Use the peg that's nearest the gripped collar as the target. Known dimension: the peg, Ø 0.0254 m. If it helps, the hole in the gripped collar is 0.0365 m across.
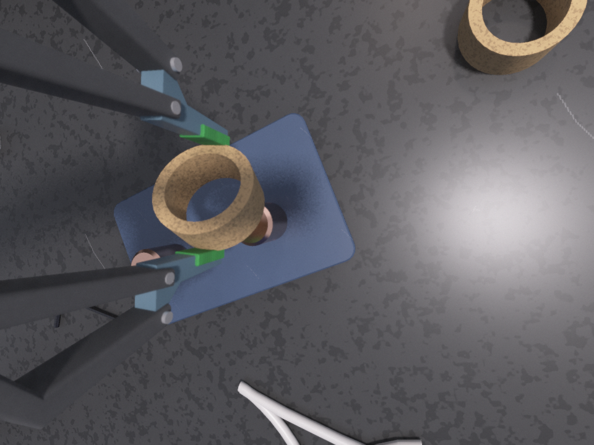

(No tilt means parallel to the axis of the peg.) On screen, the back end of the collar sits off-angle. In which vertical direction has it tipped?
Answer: Up

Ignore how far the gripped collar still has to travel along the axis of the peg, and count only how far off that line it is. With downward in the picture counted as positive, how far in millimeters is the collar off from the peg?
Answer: -10.0 mm

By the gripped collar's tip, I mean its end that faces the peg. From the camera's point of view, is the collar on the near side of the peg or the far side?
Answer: The far side.

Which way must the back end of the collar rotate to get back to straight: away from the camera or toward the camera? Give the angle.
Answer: Away from the camera, 8.2°

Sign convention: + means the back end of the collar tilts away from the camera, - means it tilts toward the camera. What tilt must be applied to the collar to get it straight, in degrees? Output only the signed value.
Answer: +8.2

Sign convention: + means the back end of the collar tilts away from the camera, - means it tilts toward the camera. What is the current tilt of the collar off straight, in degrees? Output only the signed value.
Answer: -8.2
